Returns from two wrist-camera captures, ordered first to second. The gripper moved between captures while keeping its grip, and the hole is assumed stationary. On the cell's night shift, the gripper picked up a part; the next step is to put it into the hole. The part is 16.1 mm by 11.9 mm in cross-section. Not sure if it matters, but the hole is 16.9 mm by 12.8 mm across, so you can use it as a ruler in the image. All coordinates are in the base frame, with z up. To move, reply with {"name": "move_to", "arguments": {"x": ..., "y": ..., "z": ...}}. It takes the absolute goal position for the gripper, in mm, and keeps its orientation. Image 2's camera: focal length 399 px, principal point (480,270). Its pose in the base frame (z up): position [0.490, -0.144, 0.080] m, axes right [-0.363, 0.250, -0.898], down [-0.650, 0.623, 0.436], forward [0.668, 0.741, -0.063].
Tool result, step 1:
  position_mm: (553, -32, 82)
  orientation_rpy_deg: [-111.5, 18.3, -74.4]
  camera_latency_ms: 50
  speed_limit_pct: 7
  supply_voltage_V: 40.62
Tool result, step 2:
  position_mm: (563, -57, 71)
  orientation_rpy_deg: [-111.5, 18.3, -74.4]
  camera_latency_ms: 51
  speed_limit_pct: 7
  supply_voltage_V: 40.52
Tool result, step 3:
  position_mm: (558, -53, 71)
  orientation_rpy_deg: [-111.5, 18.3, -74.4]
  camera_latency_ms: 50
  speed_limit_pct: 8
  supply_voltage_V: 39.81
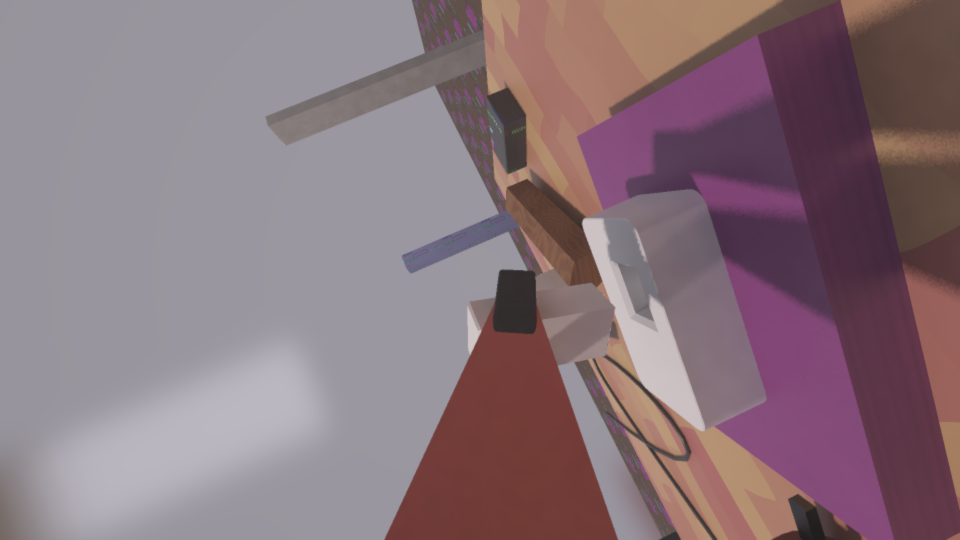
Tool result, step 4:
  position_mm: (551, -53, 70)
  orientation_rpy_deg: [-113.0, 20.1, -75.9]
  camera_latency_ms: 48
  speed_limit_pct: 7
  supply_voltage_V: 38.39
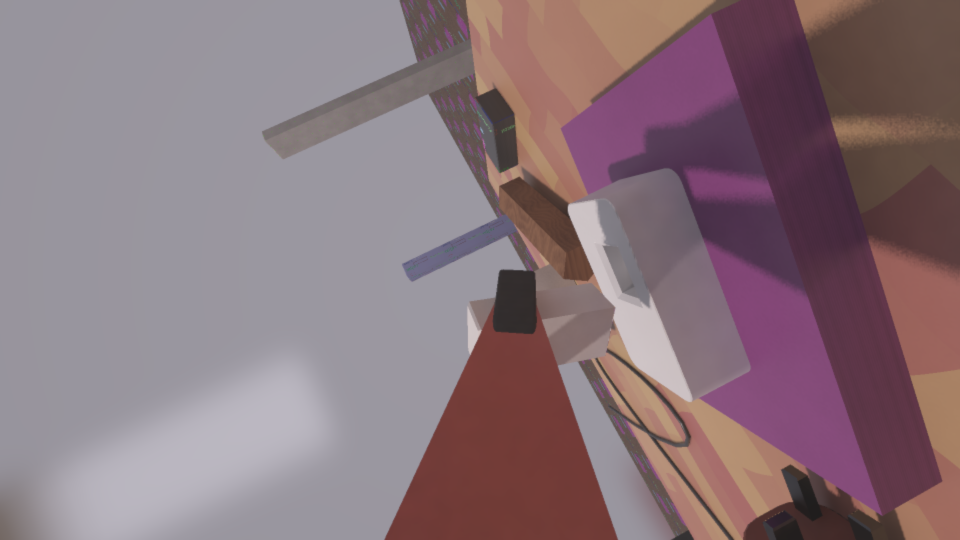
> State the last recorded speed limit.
7%
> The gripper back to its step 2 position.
{"name": "move_to", "arguments": {"x": 563, "y": -57, "z": 71}}
